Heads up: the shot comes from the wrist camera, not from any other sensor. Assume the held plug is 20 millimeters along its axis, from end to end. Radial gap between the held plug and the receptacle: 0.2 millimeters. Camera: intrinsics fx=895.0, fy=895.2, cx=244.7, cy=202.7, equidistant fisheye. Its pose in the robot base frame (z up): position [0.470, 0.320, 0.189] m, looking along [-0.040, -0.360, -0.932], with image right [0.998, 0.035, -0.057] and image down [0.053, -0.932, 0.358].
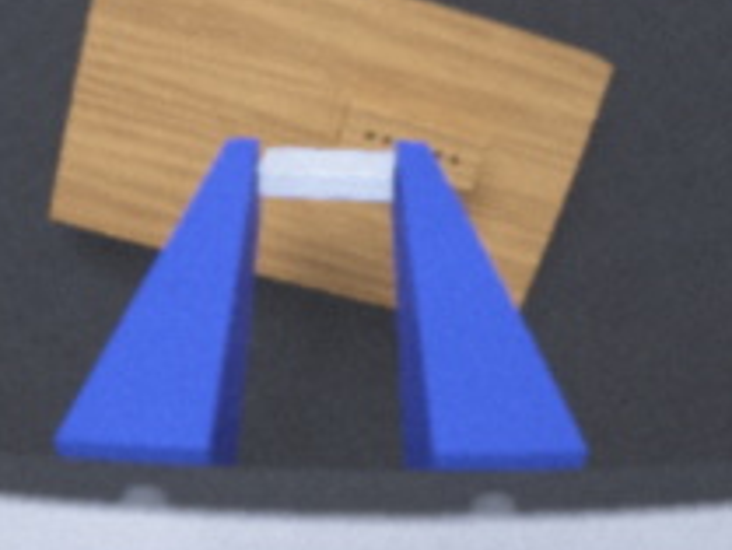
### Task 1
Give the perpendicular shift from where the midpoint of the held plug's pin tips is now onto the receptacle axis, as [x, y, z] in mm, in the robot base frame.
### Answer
[15.7, -1.4, 0.0]

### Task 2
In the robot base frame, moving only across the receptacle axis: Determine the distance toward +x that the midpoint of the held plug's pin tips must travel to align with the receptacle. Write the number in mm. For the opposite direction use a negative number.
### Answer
15.7

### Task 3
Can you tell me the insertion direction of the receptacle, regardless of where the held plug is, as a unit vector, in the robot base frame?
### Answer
[0.00, 0.00, -1.00]

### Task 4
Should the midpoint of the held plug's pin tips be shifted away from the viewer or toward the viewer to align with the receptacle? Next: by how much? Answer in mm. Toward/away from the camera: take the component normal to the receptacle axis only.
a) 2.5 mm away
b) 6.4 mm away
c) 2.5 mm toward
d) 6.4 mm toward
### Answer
b

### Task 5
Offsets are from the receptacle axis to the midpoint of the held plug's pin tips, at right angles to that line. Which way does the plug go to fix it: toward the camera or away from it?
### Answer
Away from the camera, 6.4 mm.

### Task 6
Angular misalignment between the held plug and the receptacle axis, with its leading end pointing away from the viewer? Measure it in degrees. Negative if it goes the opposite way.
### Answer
3

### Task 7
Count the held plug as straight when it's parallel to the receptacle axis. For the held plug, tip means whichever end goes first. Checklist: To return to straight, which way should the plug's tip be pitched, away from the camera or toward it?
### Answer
The tip should be pitched 3° toward the camera.

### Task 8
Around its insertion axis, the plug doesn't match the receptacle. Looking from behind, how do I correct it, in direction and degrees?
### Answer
Clockwise by 16°

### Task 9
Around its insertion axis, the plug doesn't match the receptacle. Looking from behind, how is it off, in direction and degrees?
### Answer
Counter-clockwise by 16°

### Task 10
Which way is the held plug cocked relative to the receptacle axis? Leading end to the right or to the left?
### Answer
right

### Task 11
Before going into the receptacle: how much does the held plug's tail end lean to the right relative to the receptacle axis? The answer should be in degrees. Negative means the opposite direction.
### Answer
-6
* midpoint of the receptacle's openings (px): [412, 148]
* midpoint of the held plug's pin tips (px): [334, 151]
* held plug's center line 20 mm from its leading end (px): [324, 185]
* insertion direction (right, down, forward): [0.06, -0.36, 0.93]
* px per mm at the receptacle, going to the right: 5.1
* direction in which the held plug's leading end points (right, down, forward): [0.18, -0.33, 0.93]
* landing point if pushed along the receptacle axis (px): [332, 137]
